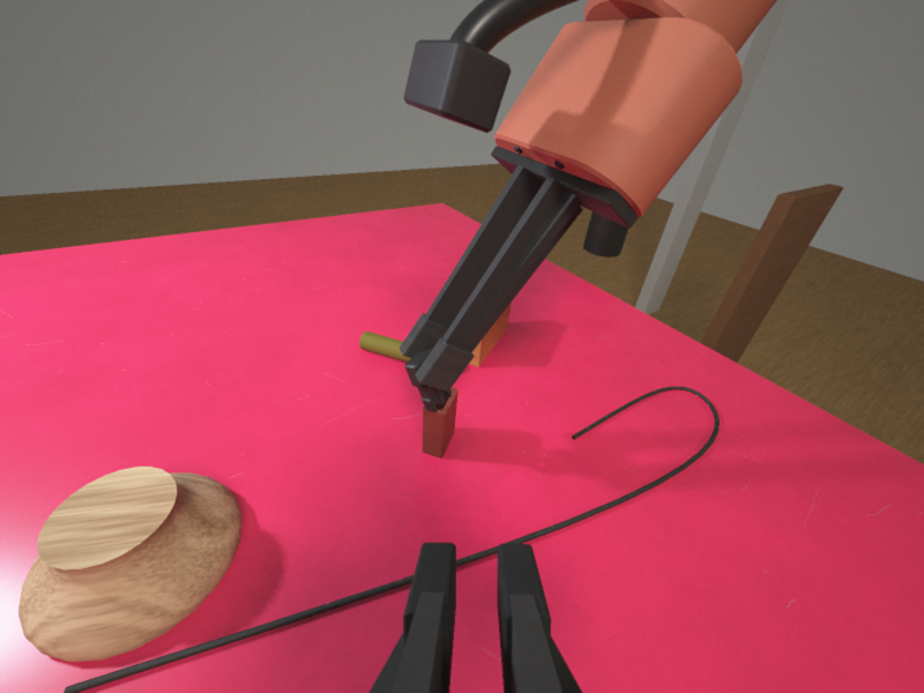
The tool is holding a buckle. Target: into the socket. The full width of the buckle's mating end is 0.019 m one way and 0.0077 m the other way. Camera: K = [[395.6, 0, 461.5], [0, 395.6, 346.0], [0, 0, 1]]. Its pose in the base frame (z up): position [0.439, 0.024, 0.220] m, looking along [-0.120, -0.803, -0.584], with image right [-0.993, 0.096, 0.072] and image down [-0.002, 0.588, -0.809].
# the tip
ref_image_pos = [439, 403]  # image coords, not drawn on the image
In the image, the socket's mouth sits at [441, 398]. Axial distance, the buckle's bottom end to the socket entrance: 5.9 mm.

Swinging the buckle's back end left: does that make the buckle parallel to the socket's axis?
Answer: no
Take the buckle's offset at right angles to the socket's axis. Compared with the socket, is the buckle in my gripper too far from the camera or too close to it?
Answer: It's too close to the camera.
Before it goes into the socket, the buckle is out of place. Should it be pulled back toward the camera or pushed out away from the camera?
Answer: Pushed out
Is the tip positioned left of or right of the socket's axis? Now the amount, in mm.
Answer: left, 0.9 mm
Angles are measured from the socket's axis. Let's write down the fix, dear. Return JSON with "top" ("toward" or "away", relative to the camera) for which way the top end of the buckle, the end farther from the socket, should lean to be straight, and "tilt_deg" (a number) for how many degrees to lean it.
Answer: {"top": "toward", "tilt_deg": 9}
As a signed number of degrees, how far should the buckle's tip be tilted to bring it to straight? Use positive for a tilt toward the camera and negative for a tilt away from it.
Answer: -9°
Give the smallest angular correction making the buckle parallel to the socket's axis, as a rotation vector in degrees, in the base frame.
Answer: [-11, -20, 0]
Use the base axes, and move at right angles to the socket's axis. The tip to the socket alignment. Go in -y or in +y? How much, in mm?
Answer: -y, 10.2 mm
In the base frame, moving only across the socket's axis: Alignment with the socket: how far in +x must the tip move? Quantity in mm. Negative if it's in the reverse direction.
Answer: -1.8
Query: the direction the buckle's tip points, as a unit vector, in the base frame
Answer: [-0.33, 0.18, -0.92]
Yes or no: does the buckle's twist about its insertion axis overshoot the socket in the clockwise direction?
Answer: Yes
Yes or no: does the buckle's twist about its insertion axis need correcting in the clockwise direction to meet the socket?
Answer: No
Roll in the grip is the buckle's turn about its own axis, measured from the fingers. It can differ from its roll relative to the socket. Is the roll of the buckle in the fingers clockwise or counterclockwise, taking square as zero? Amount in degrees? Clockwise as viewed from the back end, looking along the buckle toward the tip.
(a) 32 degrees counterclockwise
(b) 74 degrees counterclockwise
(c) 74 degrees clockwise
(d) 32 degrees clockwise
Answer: a
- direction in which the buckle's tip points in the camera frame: [0.28, 0.86, 0.43]
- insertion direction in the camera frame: [-0.07, 0.81, 0.58]
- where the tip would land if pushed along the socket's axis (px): [439, 409]
